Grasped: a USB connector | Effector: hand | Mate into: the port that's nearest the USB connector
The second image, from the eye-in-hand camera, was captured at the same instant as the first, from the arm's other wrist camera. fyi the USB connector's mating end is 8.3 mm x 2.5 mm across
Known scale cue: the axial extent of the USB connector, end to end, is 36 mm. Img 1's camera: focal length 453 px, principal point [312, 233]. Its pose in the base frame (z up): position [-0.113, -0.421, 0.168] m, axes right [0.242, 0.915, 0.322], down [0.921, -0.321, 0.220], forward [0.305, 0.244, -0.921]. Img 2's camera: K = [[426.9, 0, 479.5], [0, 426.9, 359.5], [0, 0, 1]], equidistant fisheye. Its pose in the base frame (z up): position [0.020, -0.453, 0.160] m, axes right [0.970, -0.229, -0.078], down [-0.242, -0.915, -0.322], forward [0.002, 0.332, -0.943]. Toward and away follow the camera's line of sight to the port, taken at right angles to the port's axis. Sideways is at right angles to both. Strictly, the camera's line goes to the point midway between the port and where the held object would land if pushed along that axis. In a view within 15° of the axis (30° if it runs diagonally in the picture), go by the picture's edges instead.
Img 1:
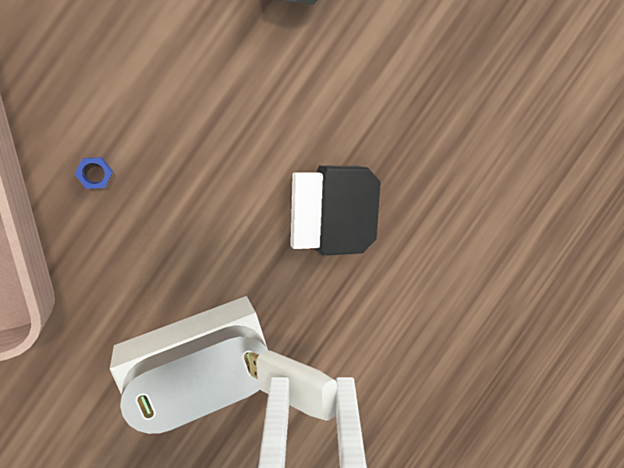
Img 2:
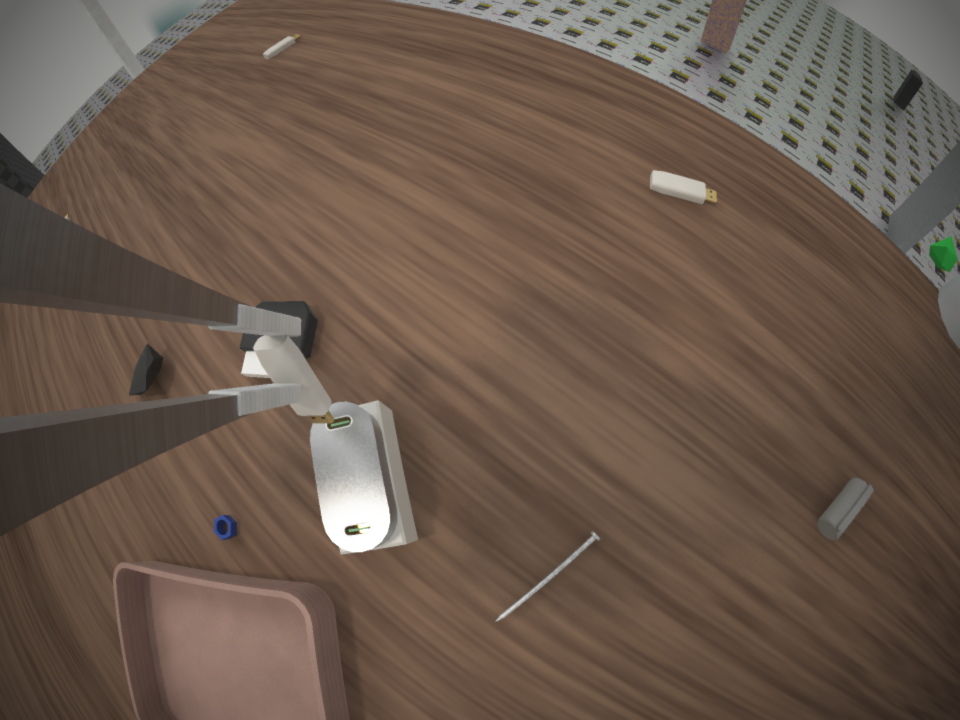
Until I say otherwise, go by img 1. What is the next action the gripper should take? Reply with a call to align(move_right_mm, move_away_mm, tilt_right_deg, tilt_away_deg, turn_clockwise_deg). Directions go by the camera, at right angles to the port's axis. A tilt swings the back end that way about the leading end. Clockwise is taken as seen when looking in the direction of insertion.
align(-0.4, 3.0, -25, -2, -14)
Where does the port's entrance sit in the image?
[250, 363]
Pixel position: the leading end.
[252, 364]
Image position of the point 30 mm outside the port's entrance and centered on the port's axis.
[271, 415]
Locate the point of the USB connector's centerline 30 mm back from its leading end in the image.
[315, 393]
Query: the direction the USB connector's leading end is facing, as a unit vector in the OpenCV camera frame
[-0.68, -0.06, 0.73]
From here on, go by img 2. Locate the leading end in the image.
[323, 420]
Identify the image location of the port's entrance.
[338, 422]
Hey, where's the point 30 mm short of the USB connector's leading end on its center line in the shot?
[279, 356]
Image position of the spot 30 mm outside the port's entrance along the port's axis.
[296, 401]
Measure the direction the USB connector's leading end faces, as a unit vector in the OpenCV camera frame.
[0.17, 0.68, 0.71]
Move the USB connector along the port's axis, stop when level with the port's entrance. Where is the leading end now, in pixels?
[330, 424]
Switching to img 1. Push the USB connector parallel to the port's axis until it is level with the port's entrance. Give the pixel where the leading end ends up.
[248, 355]
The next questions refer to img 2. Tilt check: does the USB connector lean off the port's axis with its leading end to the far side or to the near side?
Near side
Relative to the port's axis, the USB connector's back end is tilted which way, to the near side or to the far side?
Far side
